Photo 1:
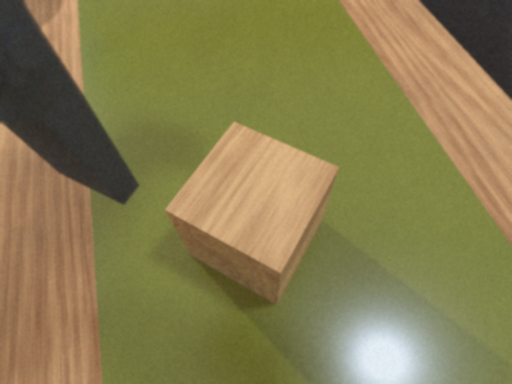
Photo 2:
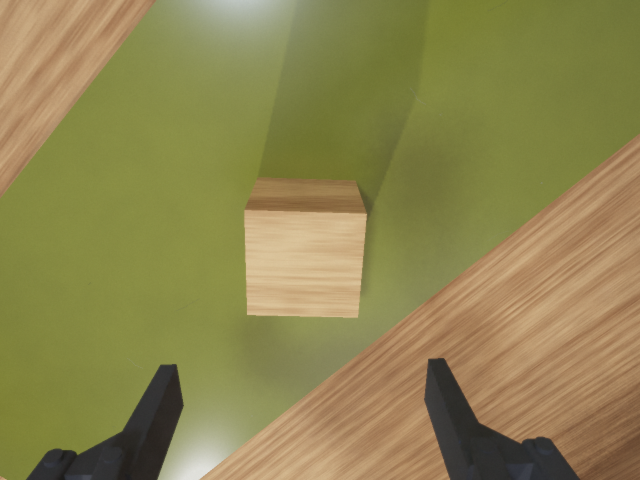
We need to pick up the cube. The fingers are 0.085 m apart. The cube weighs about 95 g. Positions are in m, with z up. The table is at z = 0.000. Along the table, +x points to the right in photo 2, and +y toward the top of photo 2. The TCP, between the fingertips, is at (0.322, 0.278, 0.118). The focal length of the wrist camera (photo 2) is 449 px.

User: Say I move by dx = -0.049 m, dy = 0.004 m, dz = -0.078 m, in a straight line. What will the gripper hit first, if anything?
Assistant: The cube

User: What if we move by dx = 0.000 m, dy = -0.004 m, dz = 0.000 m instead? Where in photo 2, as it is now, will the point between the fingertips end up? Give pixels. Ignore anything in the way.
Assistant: (303, 392)

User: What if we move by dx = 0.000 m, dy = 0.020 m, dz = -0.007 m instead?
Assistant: (303, 321)
